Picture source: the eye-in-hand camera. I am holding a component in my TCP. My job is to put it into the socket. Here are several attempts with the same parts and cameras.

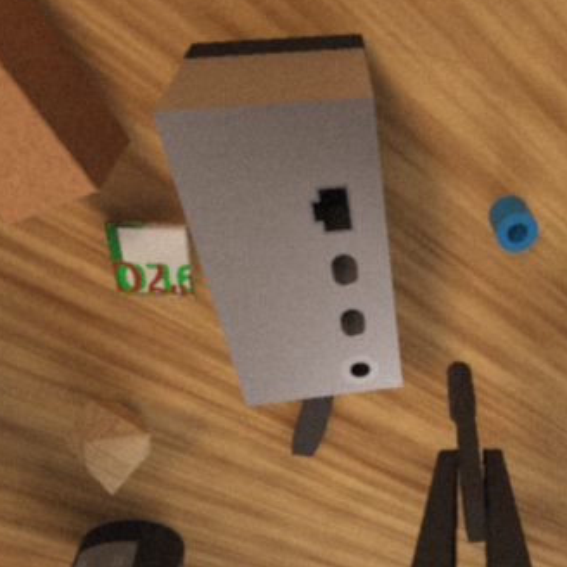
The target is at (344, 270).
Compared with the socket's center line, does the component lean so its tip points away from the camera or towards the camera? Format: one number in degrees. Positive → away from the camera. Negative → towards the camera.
11

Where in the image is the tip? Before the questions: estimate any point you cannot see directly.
(458, 376)

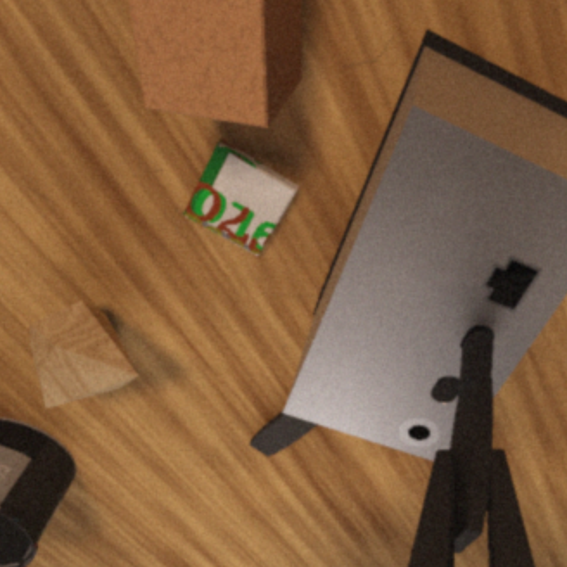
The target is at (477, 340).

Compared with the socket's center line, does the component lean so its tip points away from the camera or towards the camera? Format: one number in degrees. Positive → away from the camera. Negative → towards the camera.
-8

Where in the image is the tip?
(477, 343)

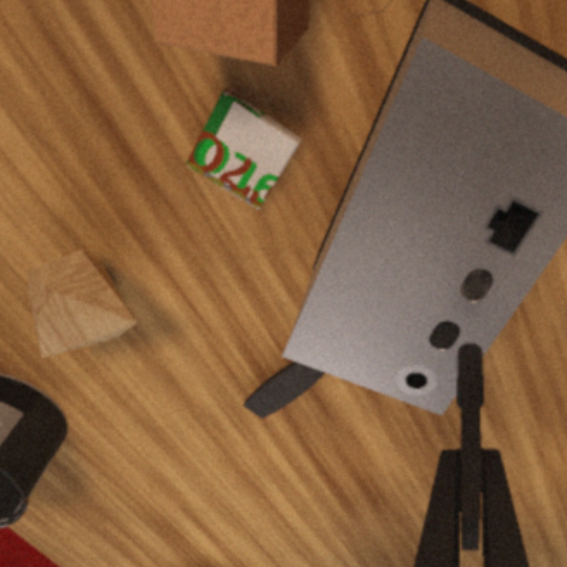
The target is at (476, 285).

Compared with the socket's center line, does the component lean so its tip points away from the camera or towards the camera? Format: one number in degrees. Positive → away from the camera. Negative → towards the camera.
0

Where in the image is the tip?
(470, 356)

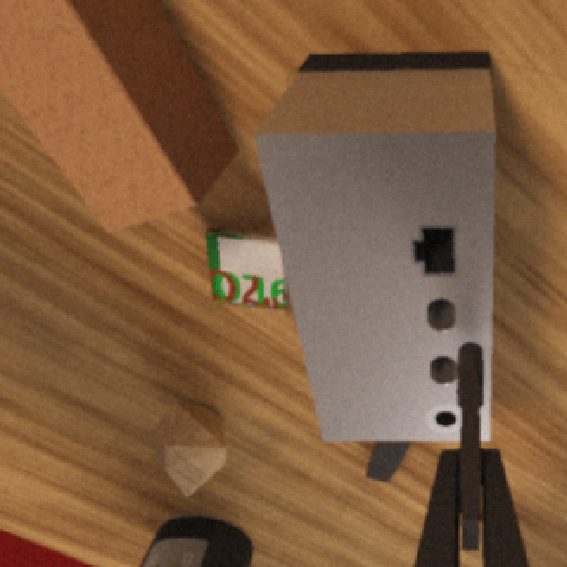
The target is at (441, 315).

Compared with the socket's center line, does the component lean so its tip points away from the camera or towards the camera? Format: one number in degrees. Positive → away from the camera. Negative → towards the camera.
0

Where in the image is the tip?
(470, 356)

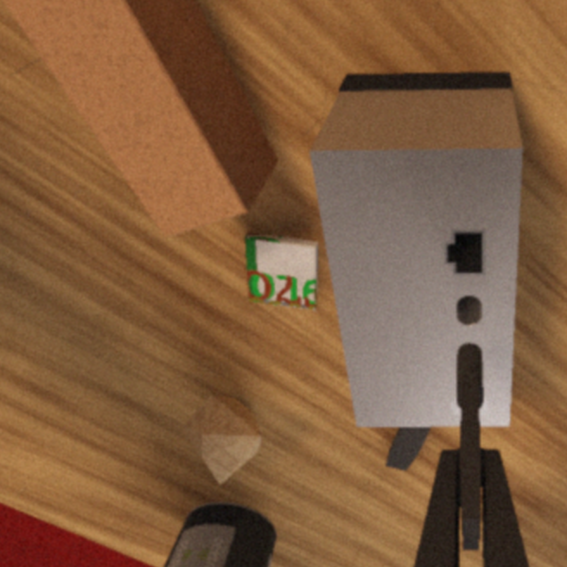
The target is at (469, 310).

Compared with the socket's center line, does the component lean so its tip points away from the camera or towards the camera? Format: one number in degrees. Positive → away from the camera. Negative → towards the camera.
0

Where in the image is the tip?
(469, 356)
